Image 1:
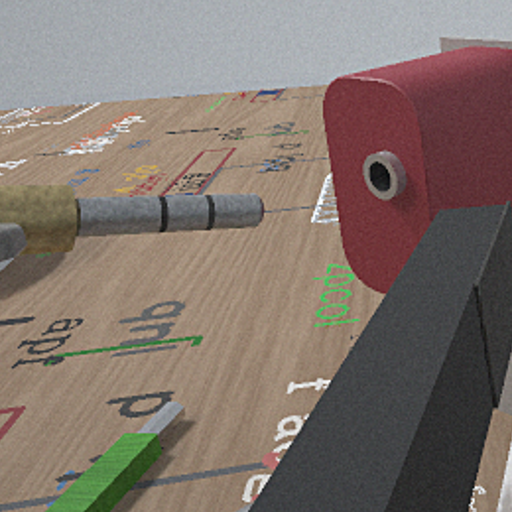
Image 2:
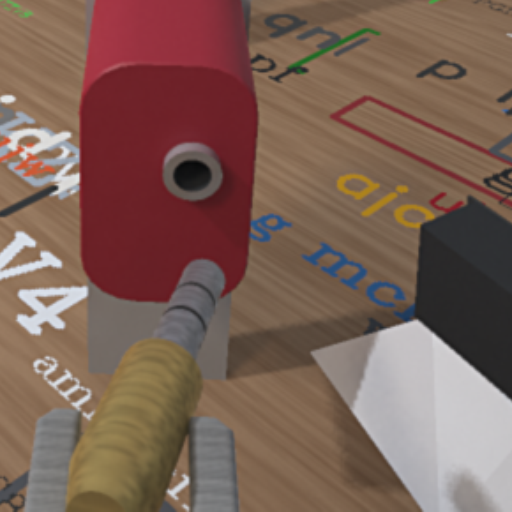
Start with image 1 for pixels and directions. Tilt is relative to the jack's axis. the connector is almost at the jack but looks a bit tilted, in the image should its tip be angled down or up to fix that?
its tip should be angled up.
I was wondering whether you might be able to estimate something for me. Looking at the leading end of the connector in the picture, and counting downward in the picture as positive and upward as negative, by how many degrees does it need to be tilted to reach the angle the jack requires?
-18°
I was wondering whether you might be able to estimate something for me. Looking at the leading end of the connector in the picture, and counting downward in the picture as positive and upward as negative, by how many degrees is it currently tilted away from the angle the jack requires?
+18°
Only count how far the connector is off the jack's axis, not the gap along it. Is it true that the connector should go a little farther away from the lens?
Yes
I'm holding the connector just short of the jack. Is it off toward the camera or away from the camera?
It's off toward the camera.
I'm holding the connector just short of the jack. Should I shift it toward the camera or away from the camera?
I should shift it away from the camera.
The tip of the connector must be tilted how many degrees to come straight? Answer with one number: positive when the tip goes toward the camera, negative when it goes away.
-7°
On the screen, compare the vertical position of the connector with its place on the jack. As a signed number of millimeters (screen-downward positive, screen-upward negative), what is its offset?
-2.4 mm
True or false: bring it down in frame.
True
